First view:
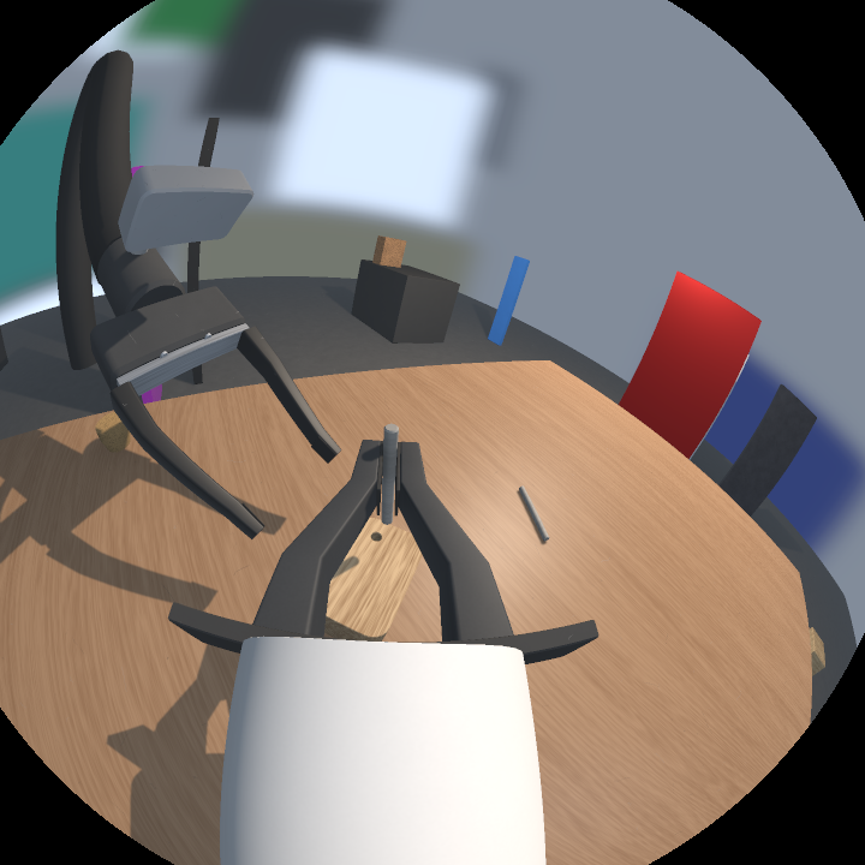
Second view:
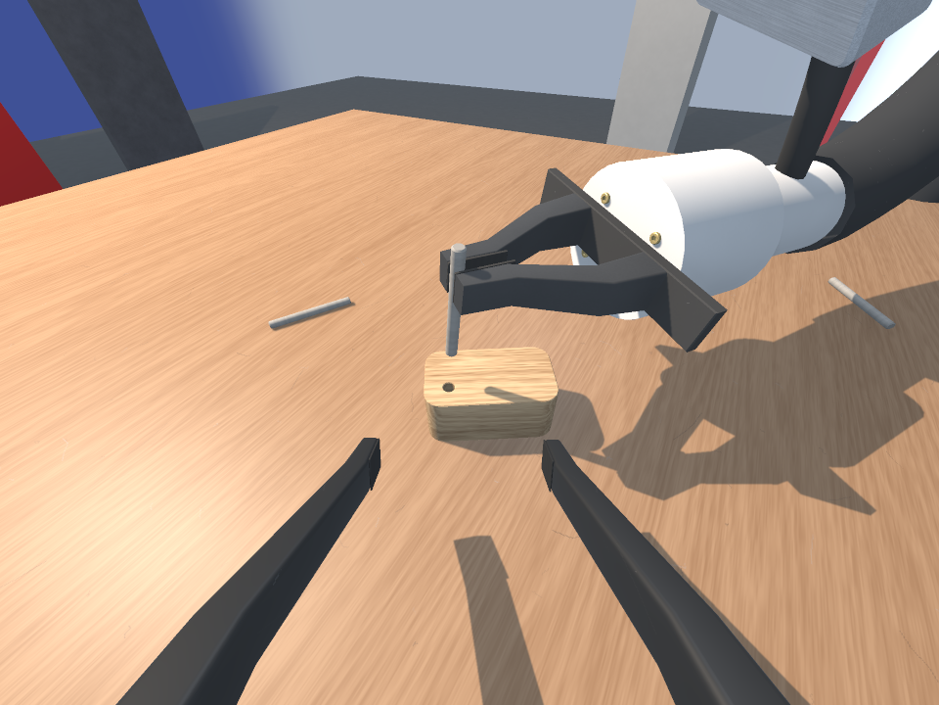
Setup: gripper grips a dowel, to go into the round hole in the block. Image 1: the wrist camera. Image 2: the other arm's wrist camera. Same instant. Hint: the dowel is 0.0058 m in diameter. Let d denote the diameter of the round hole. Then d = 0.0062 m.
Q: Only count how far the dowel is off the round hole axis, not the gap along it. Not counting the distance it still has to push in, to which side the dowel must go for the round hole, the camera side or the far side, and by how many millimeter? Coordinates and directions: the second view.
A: To the camera side, 4 mm.

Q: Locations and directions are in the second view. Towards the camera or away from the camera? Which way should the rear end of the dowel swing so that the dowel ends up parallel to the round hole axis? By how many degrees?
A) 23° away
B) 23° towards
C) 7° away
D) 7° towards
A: C

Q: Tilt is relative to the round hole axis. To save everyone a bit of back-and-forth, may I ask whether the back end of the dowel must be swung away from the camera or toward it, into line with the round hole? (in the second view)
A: Away

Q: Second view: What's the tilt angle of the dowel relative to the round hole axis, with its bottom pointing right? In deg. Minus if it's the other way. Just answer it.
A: -5
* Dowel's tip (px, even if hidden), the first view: [386, 520]
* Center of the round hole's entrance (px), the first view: [376, 536]
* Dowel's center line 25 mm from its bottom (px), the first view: [388, 489]
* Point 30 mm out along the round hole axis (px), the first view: [384, 503]
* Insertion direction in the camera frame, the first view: [-0.22, 0.80, 0.55]
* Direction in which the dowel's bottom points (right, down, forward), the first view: [-0.08, 0.80, 0.60]
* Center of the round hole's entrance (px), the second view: [448, 387]
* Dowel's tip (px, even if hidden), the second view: [451, 352]
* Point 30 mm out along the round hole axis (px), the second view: [445, 343]
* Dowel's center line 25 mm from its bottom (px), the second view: [453, 316]
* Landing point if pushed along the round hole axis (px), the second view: [453, 381]
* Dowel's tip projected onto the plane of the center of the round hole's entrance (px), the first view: [380, 542]
